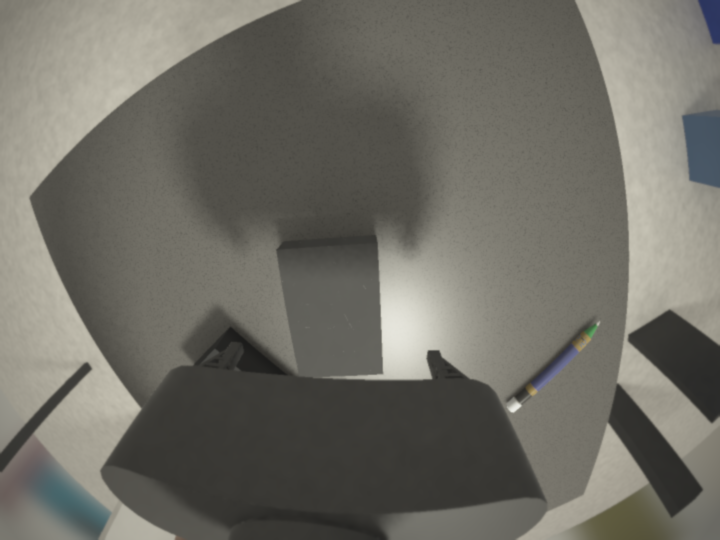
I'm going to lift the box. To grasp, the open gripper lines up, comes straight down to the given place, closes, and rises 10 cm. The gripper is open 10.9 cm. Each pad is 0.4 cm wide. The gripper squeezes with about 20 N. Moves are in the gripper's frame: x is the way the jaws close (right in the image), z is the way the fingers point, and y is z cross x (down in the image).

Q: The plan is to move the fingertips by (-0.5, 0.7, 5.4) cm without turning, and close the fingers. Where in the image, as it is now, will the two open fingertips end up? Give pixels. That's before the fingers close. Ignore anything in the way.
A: (261, 314) and (406, 320)

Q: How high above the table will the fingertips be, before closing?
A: 1.2 cm

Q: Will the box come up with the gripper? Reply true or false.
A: true

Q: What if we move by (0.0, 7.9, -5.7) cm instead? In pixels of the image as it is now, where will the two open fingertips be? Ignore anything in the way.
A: (242, 496) and (420, 506)

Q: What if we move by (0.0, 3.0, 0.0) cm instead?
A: (250, 384) and (420, 391)

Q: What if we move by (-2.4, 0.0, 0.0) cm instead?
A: (207, 343) and (385, 354)
